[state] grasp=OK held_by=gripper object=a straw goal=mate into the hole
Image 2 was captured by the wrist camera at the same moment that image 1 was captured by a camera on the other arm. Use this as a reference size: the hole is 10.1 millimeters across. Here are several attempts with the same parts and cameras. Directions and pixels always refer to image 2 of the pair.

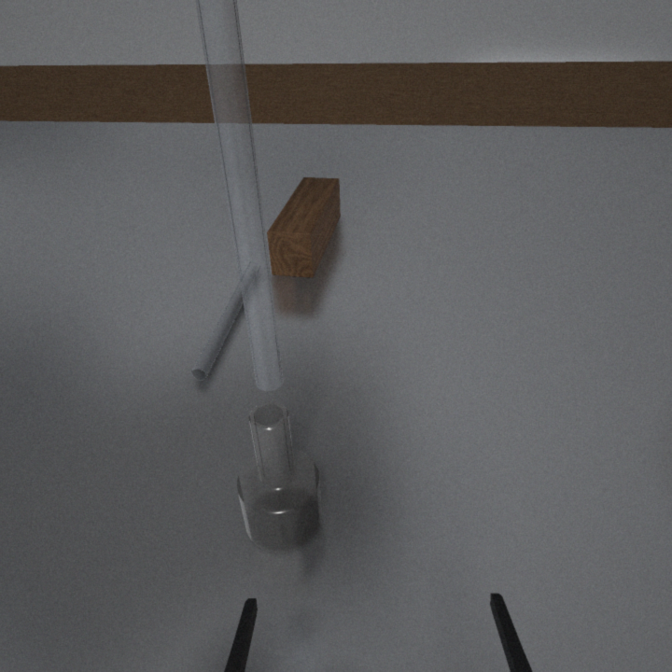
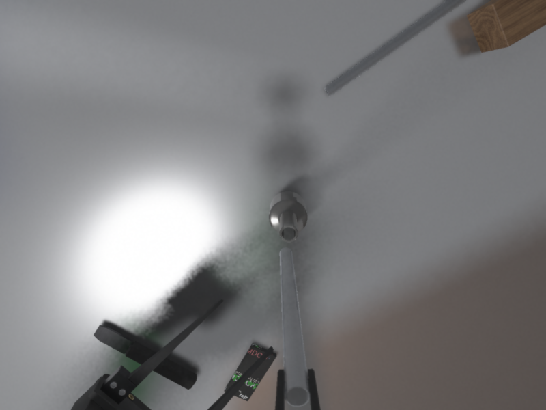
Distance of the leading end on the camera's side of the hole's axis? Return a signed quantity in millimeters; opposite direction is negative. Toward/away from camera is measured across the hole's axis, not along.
-6.0

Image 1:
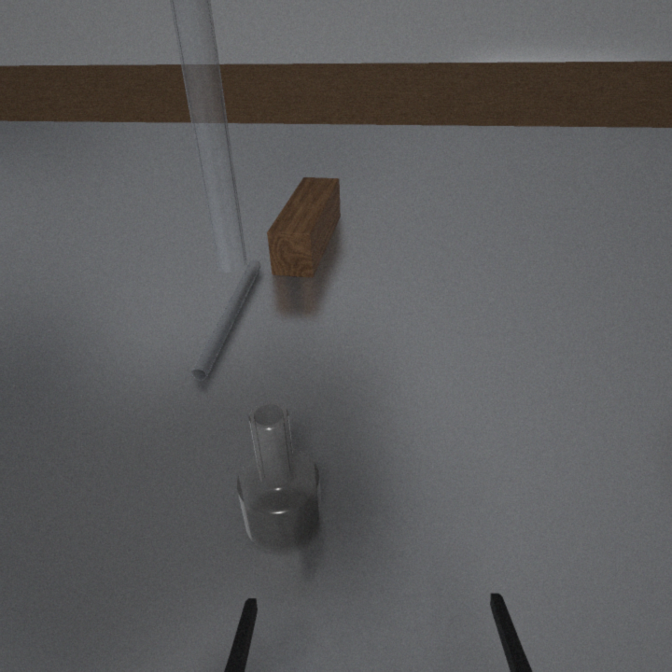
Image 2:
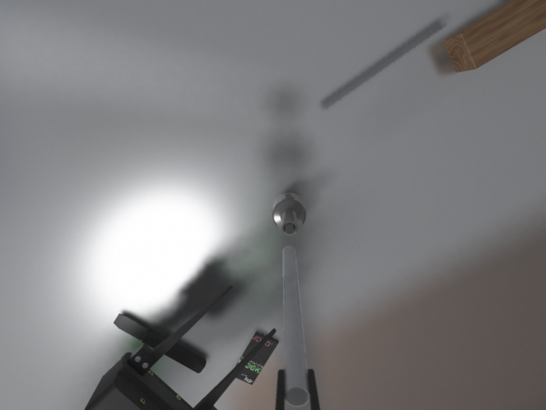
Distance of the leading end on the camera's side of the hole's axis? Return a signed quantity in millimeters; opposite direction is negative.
+4.8

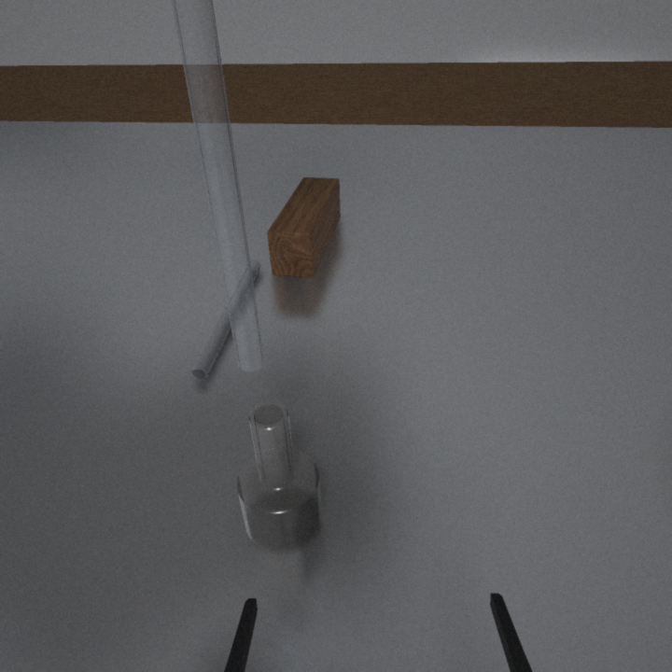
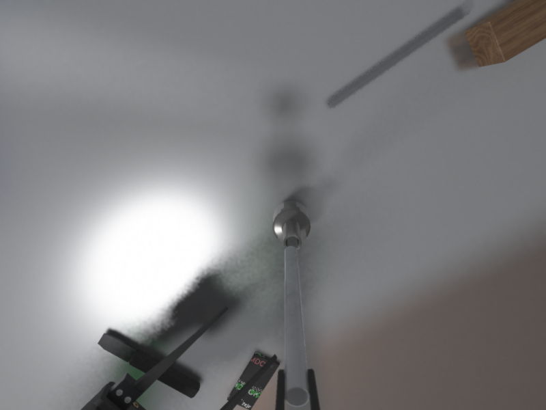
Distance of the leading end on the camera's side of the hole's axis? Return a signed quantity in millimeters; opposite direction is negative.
+2.8
